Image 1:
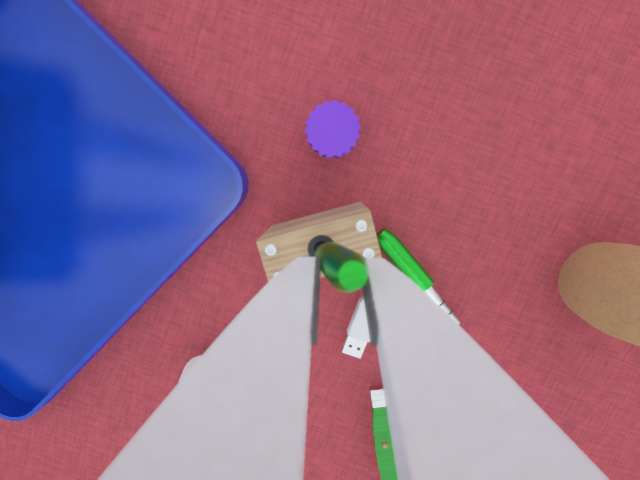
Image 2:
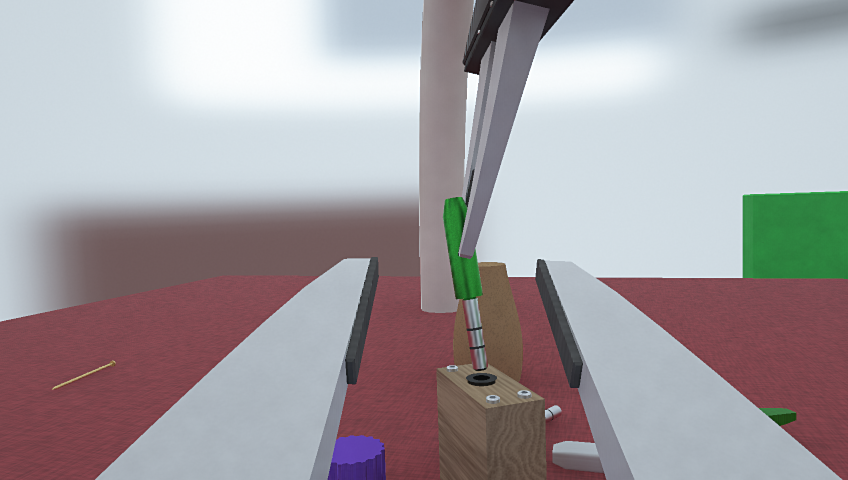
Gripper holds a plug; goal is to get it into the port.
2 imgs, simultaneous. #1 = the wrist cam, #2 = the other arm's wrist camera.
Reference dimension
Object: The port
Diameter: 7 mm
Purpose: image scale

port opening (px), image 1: (321, 249)
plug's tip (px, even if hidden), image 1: (321, 250)
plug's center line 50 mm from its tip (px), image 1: (339, 264)
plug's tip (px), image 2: (480, 369)
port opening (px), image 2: (481, 377)
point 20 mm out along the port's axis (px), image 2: (480, 329)
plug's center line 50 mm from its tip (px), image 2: (461, 249)
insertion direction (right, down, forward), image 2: [0.03, 1.00, 0.05]
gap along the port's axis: 3.4 mm
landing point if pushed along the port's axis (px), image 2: (481, 377)
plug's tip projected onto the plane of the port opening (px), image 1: (321, 248)
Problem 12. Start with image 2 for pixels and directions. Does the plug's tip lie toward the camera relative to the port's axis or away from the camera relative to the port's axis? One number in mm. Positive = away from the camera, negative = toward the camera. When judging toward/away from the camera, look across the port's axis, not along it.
-0.1
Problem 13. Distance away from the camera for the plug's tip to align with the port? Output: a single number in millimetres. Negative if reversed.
0.1
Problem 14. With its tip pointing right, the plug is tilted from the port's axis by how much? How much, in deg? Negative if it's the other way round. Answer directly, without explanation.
7.5
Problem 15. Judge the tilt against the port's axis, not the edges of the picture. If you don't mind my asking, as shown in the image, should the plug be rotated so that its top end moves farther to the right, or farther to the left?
Its top end should move 7.5° farther to the right.
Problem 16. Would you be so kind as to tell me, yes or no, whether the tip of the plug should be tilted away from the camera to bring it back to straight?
Yes
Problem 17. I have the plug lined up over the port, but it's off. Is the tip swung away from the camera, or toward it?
Toward the camera.
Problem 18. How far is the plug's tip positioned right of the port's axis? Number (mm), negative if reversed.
-0.1
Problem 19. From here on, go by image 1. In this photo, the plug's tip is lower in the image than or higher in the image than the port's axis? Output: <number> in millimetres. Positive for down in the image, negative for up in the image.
-0.1
